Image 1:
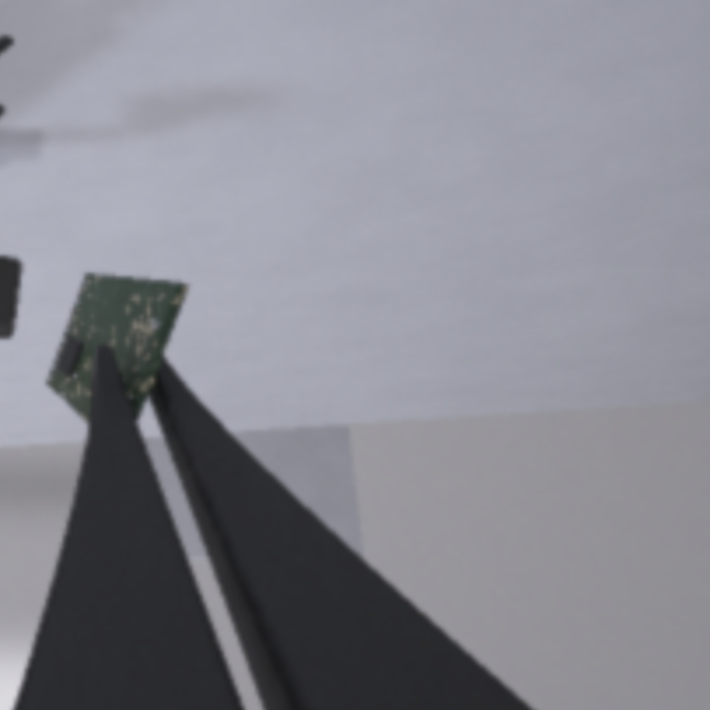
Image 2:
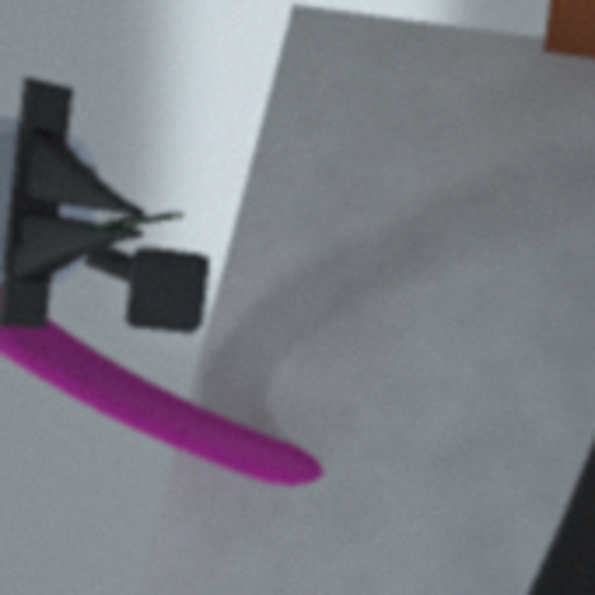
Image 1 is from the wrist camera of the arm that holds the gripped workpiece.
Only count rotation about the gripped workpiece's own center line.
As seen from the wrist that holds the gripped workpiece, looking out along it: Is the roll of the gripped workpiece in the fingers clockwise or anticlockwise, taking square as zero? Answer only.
clockwise

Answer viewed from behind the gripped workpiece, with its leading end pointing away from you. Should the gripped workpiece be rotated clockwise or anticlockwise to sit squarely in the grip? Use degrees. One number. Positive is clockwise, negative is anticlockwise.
-19
